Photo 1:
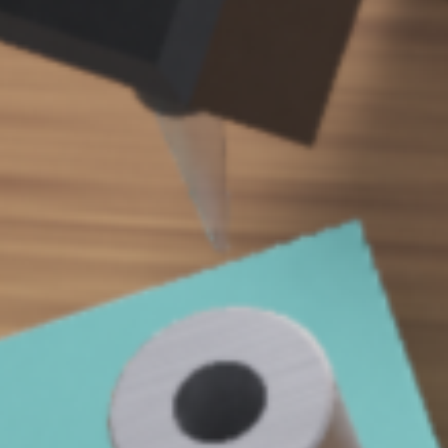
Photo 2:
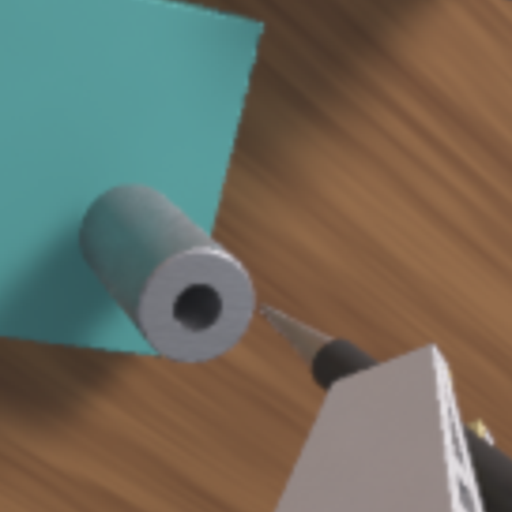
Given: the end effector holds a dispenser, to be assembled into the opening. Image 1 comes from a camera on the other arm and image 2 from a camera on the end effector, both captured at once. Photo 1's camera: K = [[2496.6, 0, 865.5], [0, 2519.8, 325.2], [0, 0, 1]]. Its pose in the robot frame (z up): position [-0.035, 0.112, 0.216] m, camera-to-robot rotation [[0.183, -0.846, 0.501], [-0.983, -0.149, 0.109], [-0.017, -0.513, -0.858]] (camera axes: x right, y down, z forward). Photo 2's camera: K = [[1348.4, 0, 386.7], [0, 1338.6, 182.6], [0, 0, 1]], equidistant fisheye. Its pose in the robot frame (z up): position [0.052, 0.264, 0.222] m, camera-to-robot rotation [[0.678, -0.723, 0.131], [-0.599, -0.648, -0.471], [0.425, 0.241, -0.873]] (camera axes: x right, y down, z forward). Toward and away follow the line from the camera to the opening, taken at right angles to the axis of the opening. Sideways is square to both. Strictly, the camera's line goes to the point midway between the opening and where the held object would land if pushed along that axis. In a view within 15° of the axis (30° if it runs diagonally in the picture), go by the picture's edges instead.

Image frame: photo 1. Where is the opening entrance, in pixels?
[219, 401]
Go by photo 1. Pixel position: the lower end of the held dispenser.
[222, 248]
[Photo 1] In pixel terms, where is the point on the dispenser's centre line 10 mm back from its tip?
[203, 167]
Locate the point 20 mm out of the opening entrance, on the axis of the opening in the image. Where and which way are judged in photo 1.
[150, 259]
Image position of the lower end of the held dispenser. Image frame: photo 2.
[263, 307]
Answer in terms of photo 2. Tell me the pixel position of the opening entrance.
[197, 307]
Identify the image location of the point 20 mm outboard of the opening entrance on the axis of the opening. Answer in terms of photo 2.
[245, 358]
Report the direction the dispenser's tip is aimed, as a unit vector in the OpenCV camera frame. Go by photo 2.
[-0.51, -0.27, 0.82]
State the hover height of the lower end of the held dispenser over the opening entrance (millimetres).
12.1
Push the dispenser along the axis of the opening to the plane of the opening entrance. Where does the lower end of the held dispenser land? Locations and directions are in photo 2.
[233, 280]
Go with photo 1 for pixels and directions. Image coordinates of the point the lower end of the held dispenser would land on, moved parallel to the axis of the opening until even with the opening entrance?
[259, 333]
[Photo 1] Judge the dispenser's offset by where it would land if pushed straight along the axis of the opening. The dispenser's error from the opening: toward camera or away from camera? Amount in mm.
Away from camera, 4.2 mm.
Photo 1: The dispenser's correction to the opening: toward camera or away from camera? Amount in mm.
Toward camera, 4.2 mm.
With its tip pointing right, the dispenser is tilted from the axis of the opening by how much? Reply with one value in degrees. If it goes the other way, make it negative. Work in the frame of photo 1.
-5.9
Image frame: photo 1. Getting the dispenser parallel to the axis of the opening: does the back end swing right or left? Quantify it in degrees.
5.9 degrees left
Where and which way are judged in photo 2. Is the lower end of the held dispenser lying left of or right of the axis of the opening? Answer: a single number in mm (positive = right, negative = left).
5.5
